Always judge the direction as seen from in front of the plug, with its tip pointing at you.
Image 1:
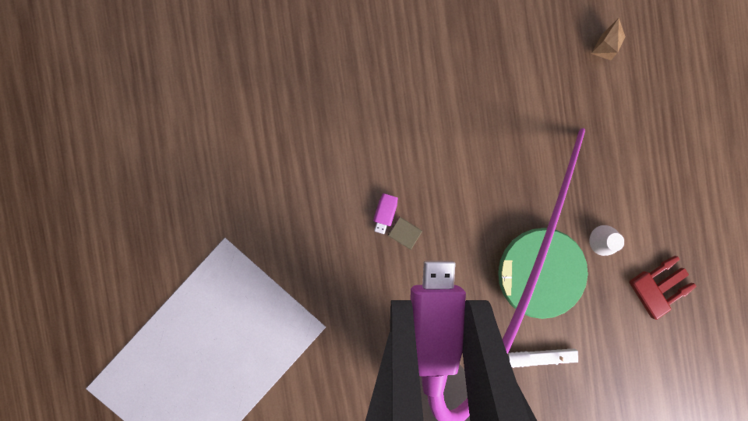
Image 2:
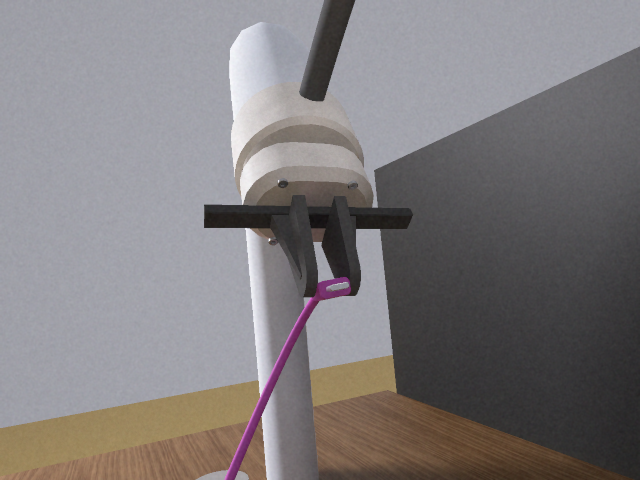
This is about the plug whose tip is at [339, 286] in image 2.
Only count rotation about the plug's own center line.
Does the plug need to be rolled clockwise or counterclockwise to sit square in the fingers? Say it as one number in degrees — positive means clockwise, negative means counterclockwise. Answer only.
8.9
